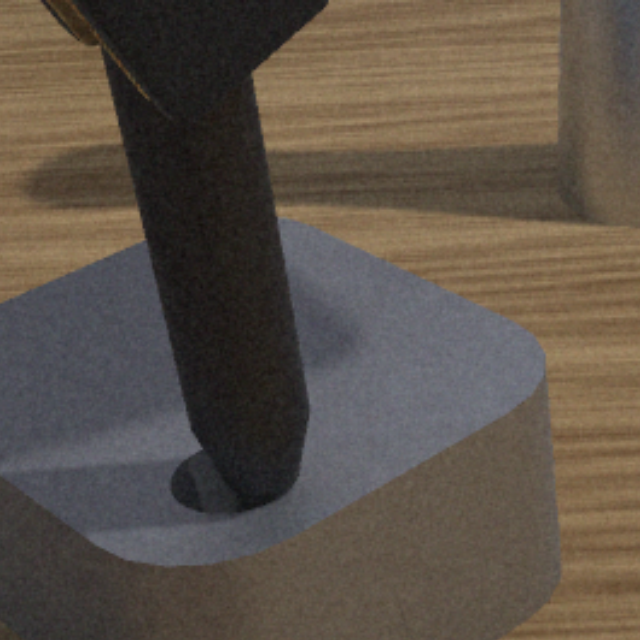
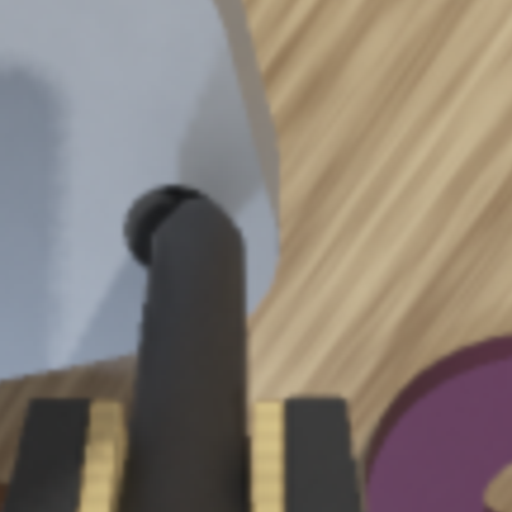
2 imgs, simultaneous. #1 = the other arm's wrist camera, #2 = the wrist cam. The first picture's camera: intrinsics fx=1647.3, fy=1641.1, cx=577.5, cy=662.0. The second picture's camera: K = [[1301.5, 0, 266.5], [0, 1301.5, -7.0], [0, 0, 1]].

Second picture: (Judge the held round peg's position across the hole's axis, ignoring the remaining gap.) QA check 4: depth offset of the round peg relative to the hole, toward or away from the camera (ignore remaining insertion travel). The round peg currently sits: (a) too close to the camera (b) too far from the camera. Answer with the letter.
a
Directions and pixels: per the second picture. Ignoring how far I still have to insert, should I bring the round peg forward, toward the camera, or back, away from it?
I should bring it back.
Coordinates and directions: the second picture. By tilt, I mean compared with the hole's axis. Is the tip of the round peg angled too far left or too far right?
Too far left
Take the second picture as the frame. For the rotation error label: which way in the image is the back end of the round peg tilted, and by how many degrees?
Right, 2°
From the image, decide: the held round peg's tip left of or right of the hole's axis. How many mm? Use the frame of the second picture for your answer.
right, 2.4 mm
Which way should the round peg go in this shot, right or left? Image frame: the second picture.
It should go left.
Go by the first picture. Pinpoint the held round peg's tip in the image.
(262, 473)
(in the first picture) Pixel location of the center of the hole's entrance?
(235, 475)
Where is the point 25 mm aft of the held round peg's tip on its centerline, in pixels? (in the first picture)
(203, 189)
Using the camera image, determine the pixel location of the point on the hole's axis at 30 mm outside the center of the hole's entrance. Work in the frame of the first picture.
(153, 124)
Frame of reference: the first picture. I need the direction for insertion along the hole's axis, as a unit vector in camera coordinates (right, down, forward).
[0.05, 0.75, 0.66]
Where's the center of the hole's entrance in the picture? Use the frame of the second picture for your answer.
(174, 231)
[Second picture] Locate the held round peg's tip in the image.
(199, 224)
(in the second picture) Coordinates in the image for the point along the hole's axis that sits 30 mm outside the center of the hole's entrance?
(144, 402)
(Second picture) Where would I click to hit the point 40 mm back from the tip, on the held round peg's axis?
(186, 475)
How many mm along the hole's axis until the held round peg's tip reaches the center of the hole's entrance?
1.2 mm
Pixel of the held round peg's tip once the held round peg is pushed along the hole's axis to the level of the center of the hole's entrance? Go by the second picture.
(200, 219)
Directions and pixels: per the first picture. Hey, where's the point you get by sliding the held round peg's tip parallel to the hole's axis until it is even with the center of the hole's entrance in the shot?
(264, 484)
